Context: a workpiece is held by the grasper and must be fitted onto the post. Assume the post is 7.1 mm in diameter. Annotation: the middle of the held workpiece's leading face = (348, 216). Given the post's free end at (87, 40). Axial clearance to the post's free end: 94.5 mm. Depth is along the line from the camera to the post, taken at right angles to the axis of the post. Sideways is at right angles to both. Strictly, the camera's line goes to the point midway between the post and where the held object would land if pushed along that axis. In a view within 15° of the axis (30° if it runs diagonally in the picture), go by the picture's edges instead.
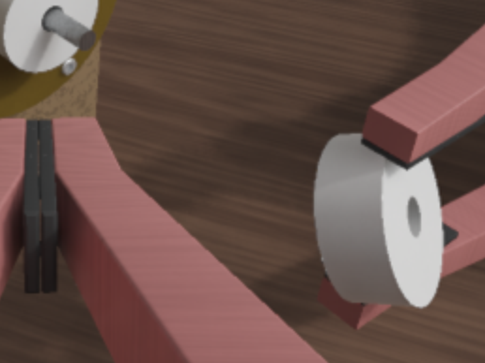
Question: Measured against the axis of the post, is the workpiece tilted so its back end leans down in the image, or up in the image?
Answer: Up
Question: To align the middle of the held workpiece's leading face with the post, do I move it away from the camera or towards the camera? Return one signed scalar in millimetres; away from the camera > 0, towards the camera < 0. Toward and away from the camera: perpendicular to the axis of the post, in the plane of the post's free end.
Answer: -2.7
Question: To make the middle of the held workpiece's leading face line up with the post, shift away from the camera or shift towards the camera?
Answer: Towards
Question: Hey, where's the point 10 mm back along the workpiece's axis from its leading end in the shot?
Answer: (392, 216)
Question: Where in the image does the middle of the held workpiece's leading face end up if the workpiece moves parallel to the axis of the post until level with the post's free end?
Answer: (88, 48)
